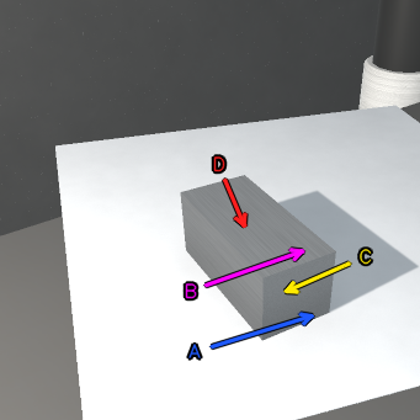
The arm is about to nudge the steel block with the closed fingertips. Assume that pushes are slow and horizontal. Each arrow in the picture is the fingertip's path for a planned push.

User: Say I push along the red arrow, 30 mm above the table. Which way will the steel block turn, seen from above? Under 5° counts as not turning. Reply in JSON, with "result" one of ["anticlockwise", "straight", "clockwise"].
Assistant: {"result": "straight"}

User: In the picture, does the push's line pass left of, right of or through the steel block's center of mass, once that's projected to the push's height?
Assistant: Through it

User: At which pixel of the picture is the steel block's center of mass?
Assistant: (252, 250)

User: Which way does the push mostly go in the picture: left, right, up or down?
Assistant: down

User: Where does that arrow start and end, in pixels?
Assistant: From (224, 180) to (244, 225)
